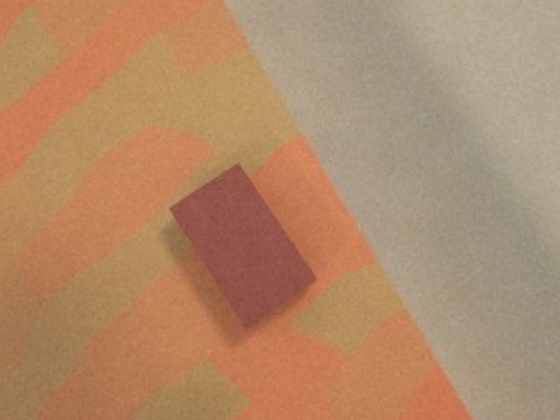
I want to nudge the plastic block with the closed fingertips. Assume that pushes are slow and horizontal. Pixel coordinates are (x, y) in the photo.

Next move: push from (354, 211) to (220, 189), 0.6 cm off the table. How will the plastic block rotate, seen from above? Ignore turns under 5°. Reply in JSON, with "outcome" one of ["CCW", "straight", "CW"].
{"outcome": "CCW"}
